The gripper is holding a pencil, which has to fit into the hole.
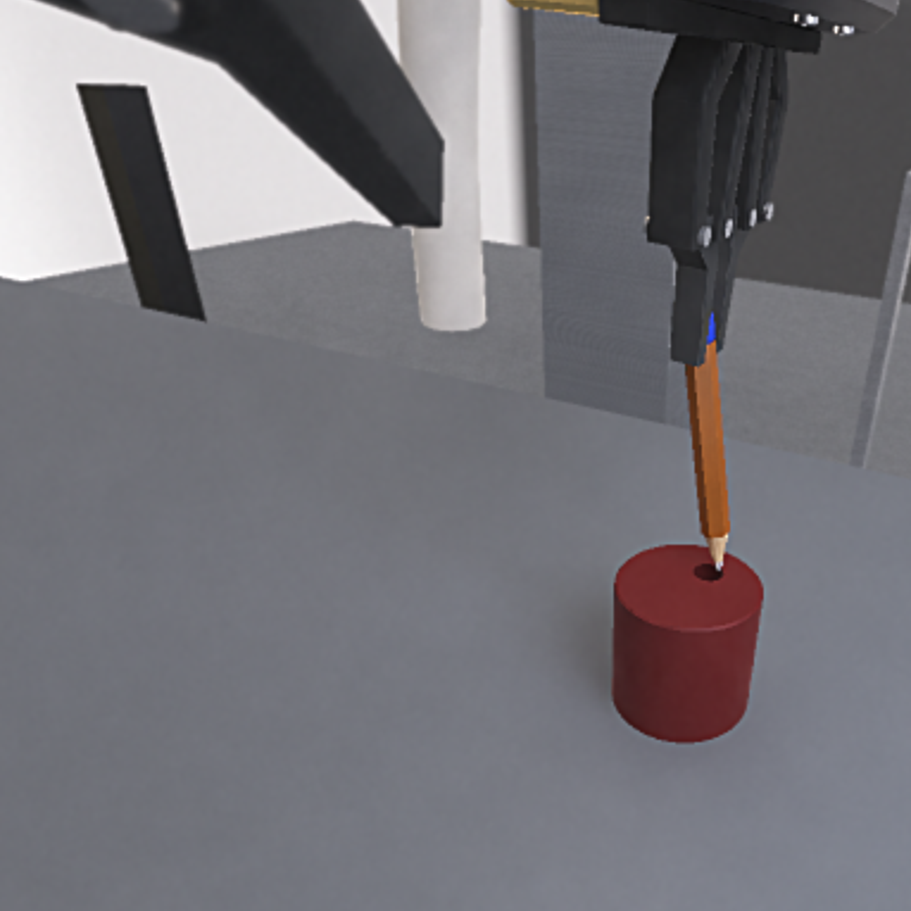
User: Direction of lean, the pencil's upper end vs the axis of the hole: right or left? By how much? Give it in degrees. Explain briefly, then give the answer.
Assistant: Bottom at [718, 569]
50 mm back along its center line: [706, 431]
If it were straight, that would be at [733, 435]
The difference has a component of 27.1 px left
At about 3.22 px/mm, that's 27.1 / 3.22 = 8.4 mm
Its upper end leans asin(8.4 / 50) = 10° that way, so its bottom points right
Final answer: Left, 10 degrees

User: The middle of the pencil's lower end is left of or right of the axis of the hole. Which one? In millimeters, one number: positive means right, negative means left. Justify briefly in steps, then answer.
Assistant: Bottom at [718, 569], hole at [708, 572]
Gap along the axis ≈ 0.5 mm
Pushed straight in, it lands at [718, 570]
Its miss has a component of 10.2 px right
Scale that way ≈ 2.93 px/mm
Offset = 10.2 / 2.93 = 3.5 mm
Final answer: 3.5

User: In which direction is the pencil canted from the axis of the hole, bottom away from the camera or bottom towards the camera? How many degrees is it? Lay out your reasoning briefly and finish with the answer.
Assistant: If it were straight, the pencil would be seen about 56° from end-on
It's seen about 60° from end-on
Its upper end leans 60 - 56 = 4° away from the camera, so its bottom points towards the camera
Final answer: Towards, 4 degrees
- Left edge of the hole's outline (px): [693, 570]
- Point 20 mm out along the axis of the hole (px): [713, 521]
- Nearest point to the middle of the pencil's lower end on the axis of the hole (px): [708, 571]
